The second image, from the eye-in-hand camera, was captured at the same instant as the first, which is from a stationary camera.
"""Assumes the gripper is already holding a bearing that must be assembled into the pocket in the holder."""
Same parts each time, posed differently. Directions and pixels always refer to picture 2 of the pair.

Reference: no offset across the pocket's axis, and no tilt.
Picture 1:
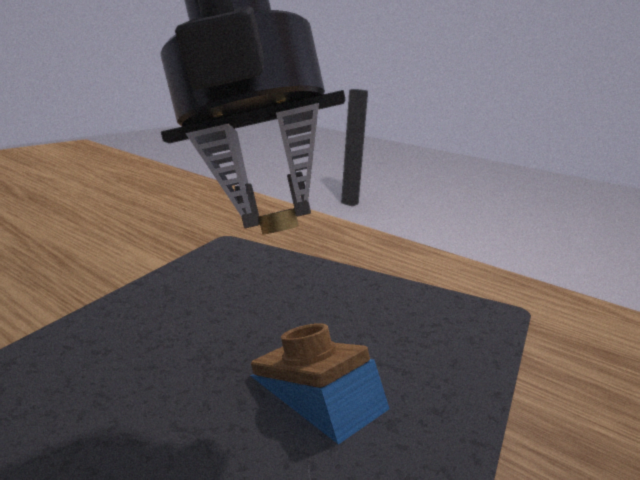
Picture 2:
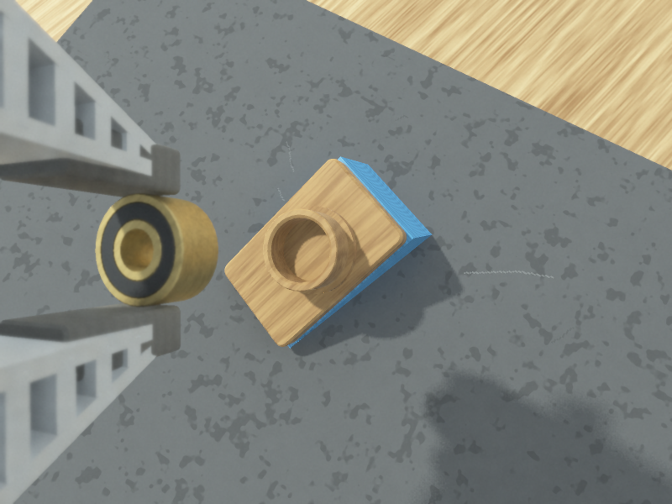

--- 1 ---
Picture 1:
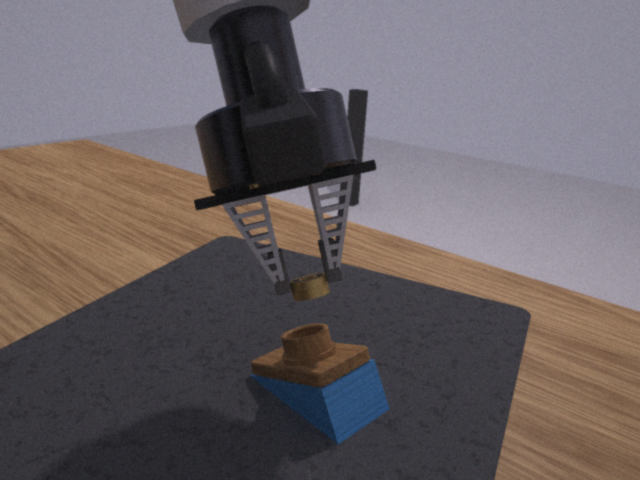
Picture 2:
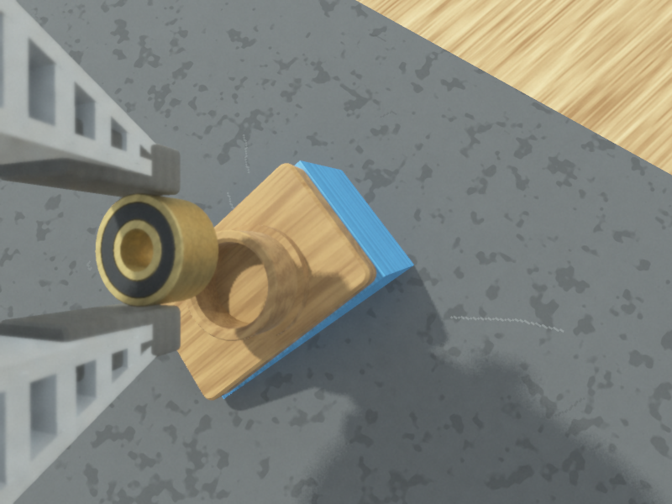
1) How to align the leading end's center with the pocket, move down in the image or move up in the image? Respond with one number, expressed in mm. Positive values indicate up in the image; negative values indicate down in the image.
-8.9
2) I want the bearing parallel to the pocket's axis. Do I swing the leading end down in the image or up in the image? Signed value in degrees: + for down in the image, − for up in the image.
0.0
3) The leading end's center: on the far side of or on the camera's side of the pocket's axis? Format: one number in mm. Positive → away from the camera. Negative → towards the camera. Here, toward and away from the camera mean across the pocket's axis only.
-1.2
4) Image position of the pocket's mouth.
[227, 285]
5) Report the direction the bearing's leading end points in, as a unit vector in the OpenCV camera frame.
[0.36, -0.01, 0.93]
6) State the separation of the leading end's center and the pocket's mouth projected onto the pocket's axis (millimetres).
19.5

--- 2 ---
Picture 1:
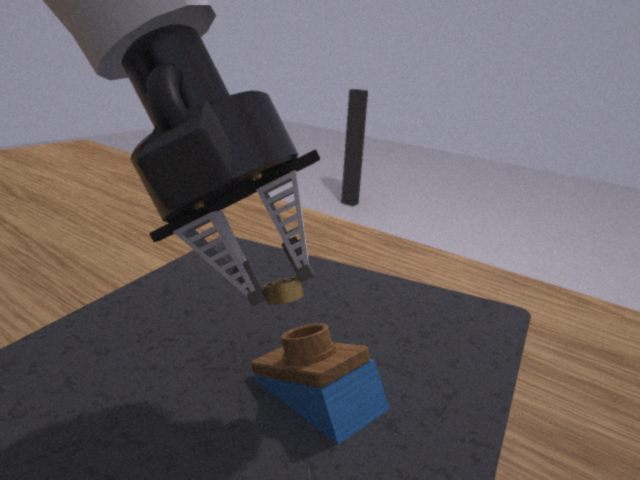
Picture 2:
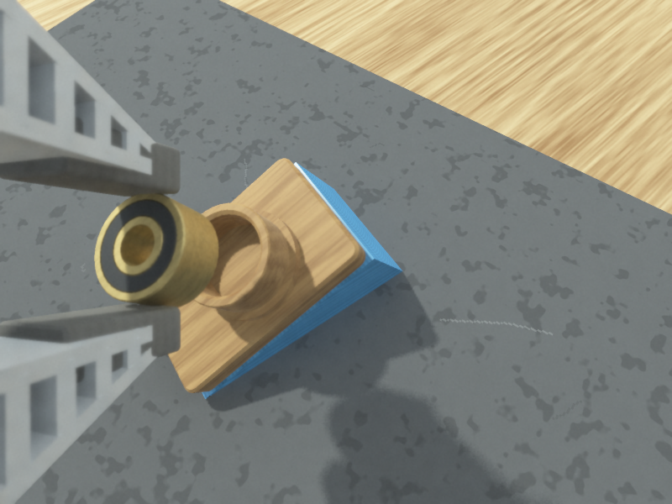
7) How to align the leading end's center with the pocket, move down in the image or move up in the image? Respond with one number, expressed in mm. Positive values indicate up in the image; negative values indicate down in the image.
4.6
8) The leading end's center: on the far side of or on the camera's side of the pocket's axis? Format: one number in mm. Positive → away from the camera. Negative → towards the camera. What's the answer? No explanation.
-5.4
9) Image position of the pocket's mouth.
[221, 253]
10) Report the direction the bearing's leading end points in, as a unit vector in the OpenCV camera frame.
[0.35, 0.23, 0.91]
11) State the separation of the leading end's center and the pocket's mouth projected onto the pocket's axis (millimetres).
21.3

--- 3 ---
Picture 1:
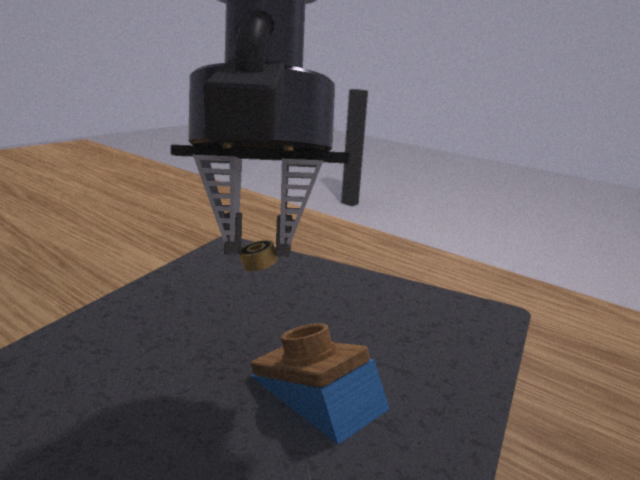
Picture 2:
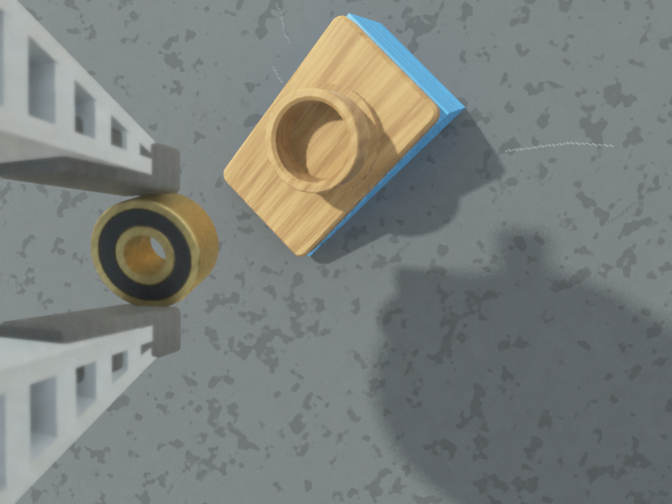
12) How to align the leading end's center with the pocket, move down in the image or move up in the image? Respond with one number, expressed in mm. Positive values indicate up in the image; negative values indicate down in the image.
14.8
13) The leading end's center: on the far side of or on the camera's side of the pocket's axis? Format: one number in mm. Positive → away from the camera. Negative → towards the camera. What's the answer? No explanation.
18.3
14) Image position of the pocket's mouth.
[309, 142]
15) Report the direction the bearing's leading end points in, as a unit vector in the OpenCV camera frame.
[0.09, -0.28, 0.96]
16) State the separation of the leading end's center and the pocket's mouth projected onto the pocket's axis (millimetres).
42.8

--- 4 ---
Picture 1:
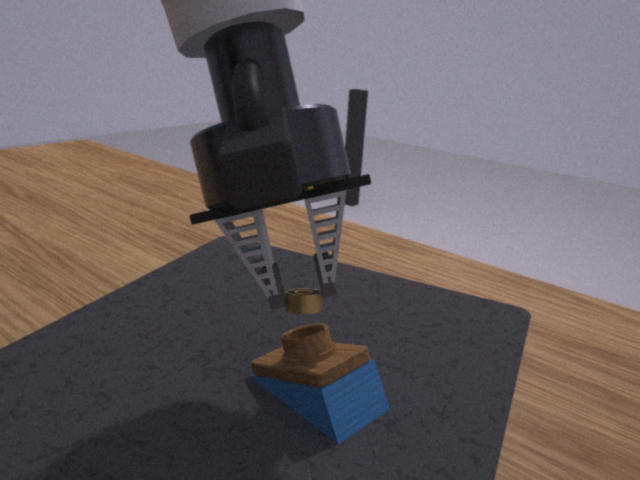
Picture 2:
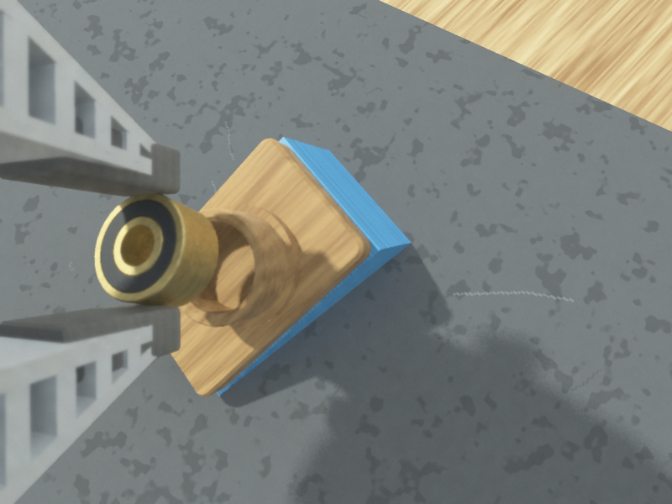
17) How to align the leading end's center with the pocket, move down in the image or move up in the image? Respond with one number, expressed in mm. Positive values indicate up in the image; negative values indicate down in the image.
-2.7
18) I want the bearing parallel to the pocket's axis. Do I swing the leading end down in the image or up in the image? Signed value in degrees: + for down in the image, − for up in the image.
-12.9
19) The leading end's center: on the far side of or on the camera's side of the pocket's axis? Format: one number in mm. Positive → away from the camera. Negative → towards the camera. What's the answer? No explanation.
0.0
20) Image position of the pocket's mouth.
[212, 267]
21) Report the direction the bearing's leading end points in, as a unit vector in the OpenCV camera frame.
[0.35, 0.22, 0.91]
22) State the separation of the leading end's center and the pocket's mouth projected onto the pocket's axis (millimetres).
12.4

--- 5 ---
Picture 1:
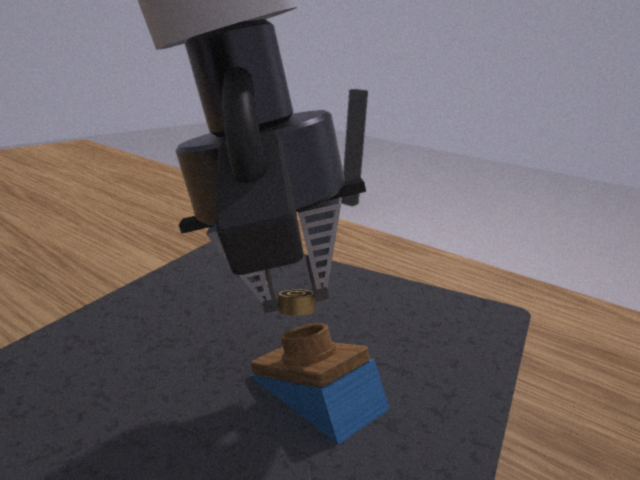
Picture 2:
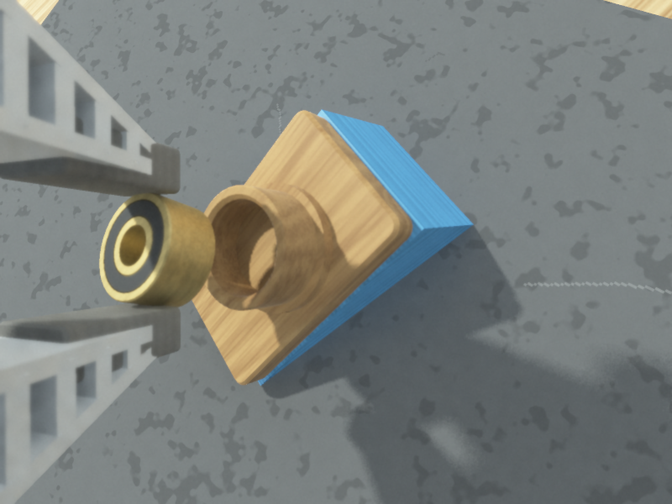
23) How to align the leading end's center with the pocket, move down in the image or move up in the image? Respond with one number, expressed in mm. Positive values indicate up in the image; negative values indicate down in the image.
1.8
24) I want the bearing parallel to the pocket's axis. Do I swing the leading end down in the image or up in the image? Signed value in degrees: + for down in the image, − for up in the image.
-12.5
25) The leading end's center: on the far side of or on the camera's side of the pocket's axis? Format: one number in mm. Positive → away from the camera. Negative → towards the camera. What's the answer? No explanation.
4.9
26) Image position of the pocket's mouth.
[236, 247]
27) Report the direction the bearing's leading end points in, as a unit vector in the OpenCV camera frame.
[0.53, 0.21, 0.82]
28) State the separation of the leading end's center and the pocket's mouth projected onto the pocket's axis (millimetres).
11.7
